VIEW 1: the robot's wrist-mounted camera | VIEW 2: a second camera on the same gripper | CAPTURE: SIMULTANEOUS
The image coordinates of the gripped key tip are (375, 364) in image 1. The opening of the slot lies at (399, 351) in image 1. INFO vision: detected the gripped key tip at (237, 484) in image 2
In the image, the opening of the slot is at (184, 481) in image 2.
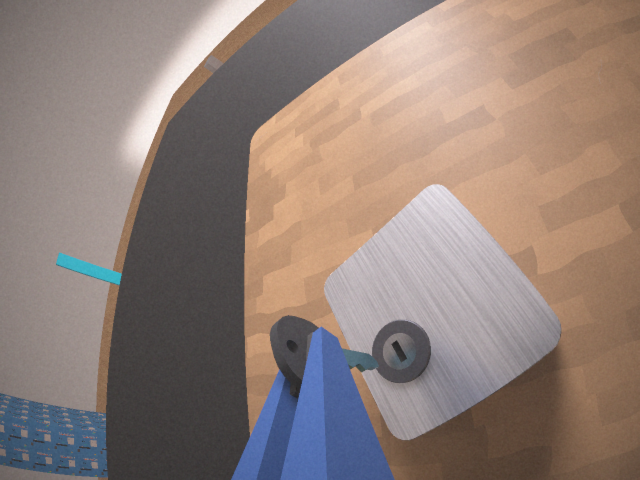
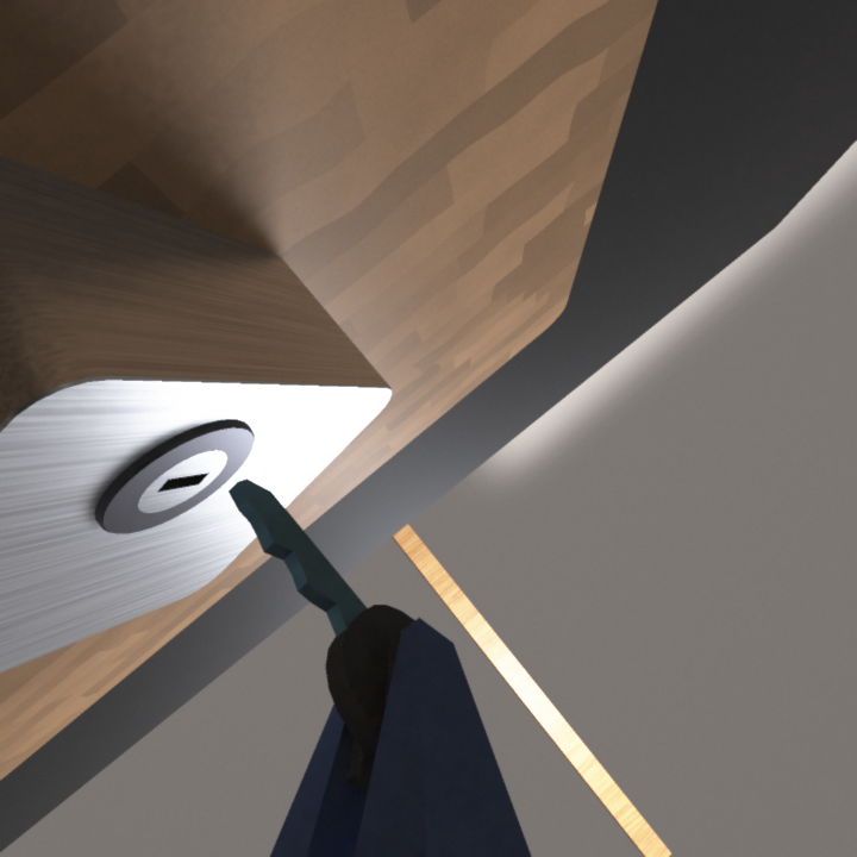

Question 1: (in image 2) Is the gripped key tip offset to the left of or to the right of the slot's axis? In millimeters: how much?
5.3 mm right
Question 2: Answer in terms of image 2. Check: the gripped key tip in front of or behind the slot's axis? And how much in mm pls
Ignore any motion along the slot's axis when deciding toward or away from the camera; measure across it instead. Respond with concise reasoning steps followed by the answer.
Image 2: tip at (237, 484), slot at (184, 481)
Image 1: tip at (375, 364), slot at (399, 351)
Let g be the gap along the axis, d the offset away from image 2's camera, and s the offset to the right in image 2
s ≈ 5.3 mm
In image 2 it looks 4.1 mm out along the axis: 0.93 g + 0.36 d - 0.01 s = 4.1
In image 1 it looks 5.2 mm across the axis (down is positive): -1.0 d - 0.04 s = 5.2
Solving: g = 6.6 mm, d = -5.4 mm
=> 5.4 mm in front
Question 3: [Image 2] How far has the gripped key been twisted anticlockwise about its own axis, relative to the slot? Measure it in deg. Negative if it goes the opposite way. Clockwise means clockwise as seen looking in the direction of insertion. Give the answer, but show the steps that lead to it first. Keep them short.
Across its tip, its midline runs from (232, 489) to (242, 480)
Matched to the slot, that would run from (232, 489) to (242, 480)
So it's rolled about 0°
=> 0
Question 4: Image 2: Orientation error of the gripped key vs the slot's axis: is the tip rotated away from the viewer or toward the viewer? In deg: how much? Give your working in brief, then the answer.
If it were straight, the gripped key would be seen about 71° from end-on
It's seen about 77° from end-on
Its back end leans 77 - 71 = 6° away from the viewer, so its tip points toward the viewer
=> 6 degrees toward
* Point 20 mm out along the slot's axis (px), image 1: (370, 350)
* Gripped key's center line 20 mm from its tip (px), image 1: (339, 359)
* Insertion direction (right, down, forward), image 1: [0.63, 0.32, 0.71]
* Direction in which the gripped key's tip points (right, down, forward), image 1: [0.65, 0.40, 0.64]
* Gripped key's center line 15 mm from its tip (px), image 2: (309, 573)
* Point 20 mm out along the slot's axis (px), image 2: (267, 597)
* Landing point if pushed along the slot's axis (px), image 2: (209, 447)
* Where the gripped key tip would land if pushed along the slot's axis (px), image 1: (384, 364)
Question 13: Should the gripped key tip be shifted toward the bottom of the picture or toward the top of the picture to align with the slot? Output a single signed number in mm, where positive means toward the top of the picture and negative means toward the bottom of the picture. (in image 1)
4.9
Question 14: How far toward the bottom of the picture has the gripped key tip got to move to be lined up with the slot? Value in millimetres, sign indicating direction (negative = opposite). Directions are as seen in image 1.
-4.9
